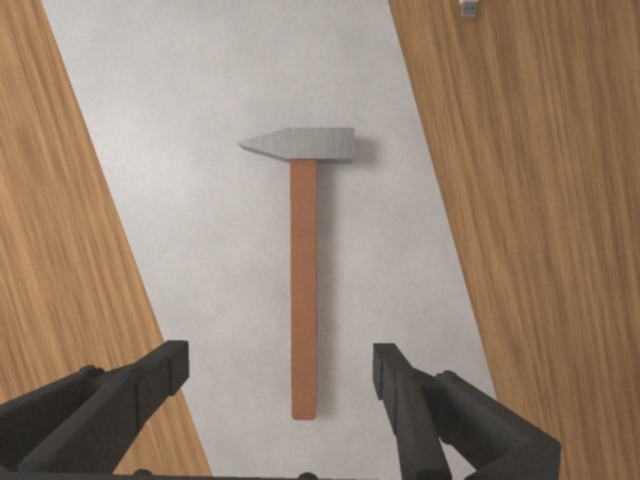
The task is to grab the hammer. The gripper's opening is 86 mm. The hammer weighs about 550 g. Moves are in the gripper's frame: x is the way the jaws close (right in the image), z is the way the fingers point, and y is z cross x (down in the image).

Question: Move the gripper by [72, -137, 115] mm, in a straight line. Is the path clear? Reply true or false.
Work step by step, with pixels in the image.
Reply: Path of the gripper's tip: [280, 359] to [389, 131]
Height above the table: 162 mm to 47 mm
Nothing is in the way.
Answer: true

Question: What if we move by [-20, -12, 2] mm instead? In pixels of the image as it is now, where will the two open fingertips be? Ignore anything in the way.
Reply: [148, 332] and [329, 335]

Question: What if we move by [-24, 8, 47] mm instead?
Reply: [185, 333] and [321, 335]

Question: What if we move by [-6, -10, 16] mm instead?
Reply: [191, 325] and [355, 327]
